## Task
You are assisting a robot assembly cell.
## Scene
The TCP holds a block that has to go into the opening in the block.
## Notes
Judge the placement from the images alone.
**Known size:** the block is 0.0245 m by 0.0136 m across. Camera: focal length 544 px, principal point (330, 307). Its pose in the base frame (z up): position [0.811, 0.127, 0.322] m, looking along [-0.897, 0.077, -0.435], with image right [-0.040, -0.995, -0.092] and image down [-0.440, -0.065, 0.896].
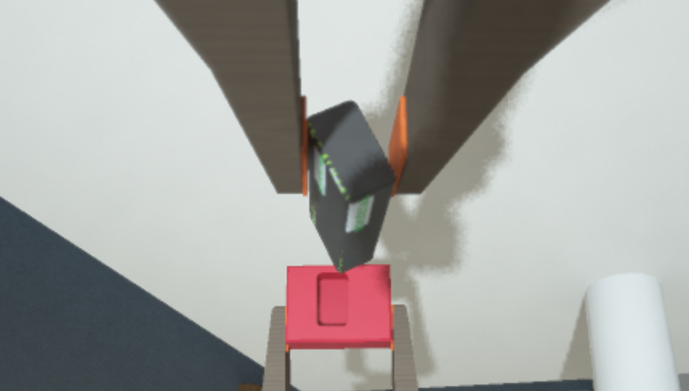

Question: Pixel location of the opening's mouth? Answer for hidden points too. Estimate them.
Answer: (332, 299)
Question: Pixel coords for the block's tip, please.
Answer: (341, 236)
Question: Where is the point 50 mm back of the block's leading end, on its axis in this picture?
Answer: (349, 162)
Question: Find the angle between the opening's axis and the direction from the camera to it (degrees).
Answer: 15 deg
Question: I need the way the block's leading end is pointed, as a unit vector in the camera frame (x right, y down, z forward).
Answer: [-0.02, 0.24, 0.97]
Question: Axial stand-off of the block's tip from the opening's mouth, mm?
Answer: Hard to tell when looking along the axis: about 66 to 92 mm. A side view would help.
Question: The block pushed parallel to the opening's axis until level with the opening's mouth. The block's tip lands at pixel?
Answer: (347, 290)
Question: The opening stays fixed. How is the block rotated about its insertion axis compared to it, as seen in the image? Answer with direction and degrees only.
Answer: counterclockwise 25 degrees
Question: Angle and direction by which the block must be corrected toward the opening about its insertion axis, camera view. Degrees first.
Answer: 25° clockwise
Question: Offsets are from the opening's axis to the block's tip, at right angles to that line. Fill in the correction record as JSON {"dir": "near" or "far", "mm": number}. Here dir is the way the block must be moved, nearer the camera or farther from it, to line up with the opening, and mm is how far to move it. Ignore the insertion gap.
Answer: {"dir": "near", "mm": 2.9}
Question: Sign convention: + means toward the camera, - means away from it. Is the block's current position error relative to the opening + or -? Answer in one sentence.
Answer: The error is -.
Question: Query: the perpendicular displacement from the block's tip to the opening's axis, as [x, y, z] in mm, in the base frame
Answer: [-1.0, 6.6, 4.4]
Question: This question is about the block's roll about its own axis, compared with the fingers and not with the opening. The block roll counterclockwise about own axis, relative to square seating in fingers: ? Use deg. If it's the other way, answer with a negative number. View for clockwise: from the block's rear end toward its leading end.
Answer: 25
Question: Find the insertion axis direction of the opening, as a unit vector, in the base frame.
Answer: [-0.98, 0.00, -0.22]
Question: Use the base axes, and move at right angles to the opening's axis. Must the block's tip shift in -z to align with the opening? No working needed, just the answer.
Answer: No
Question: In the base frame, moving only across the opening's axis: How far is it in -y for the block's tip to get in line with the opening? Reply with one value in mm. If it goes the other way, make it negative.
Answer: -6.6
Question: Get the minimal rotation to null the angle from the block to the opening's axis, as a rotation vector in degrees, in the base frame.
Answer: [-1, -1, 4]
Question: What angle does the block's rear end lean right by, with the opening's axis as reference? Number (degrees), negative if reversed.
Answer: 5
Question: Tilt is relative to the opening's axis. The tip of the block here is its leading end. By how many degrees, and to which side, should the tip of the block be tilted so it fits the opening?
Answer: 5° to the right
